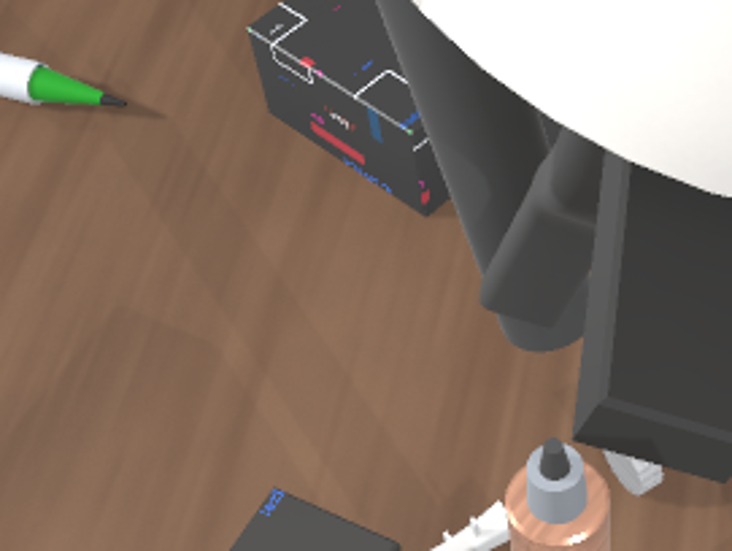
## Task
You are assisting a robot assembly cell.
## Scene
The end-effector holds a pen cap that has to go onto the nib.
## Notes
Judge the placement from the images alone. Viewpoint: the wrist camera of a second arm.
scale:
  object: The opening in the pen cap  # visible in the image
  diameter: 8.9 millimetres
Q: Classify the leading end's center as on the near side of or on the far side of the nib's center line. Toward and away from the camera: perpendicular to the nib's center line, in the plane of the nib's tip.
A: far side
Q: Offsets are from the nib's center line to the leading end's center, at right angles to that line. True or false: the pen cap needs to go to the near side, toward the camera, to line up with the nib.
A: True
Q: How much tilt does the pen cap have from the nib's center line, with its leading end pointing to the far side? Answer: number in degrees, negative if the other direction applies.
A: -7
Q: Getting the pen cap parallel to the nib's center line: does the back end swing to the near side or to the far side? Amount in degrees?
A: 7° to the near side
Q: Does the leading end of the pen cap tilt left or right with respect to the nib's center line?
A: right
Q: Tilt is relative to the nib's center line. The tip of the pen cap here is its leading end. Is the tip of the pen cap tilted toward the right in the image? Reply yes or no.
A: yes
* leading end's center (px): (550, 316)
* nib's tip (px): (553, 446)
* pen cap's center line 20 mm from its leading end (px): (507, 193)
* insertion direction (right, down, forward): [0.05, 0.62, 0.78]
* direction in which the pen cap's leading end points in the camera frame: [0.24, 0.68, 0.69]
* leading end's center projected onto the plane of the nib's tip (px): (558, 431)
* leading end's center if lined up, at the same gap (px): (544, 331)
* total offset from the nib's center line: 2.3 mm
